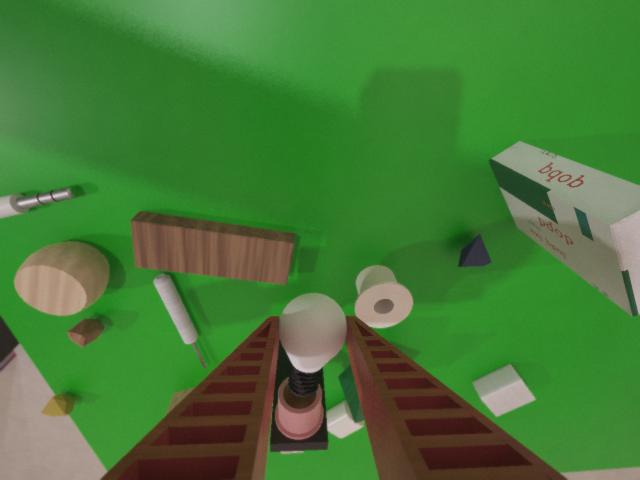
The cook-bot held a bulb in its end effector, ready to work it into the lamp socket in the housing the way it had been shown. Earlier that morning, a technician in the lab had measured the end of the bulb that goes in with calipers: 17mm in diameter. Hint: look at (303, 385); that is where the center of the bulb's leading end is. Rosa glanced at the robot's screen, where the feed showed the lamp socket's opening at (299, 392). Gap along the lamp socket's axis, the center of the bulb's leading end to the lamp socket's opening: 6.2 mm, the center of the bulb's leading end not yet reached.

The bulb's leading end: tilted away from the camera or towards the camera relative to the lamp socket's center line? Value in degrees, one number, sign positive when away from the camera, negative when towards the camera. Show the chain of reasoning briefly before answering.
If it were straight, the bulb would be seen about 35° from end-on
It's seen about 45° from end-on
Its rear end leans 45 - 35 = 10° away from the camera, so its leading end points towards the camera
So: -10
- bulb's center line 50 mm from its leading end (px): (316, 306)
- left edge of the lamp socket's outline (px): (283, 392)
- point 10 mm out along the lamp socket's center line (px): (300, 380)
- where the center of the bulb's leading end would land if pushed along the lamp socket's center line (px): (302, 392)
